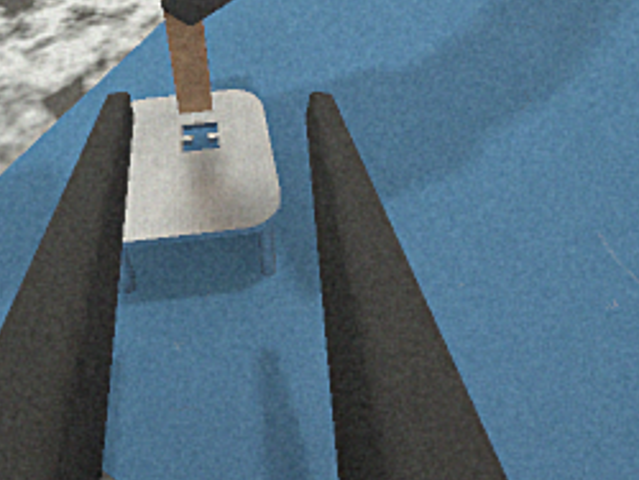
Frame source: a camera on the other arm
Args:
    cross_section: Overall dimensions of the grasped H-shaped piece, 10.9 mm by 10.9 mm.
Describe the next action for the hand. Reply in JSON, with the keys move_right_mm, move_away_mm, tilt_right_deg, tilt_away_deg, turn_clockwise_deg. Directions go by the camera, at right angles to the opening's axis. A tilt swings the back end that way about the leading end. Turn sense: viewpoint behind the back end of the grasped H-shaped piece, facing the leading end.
{"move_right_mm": 0.0, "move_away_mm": 0.0, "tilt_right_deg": 0, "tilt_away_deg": 0, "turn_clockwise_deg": 0}
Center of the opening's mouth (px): [200, 135]
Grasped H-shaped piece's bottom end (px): [195, 101]
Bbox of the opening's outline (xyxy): [181, 121, 218, 150]
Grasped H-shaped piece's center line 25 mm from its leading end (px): [187, 39]
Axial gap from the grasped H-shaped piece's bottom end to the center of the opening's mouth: 15.6 mm
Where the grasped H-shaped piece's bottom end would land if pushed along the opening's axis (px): [199, 135]
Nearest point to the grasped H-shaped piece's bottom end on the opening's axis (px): [195, 101]
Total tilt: 0 degrees
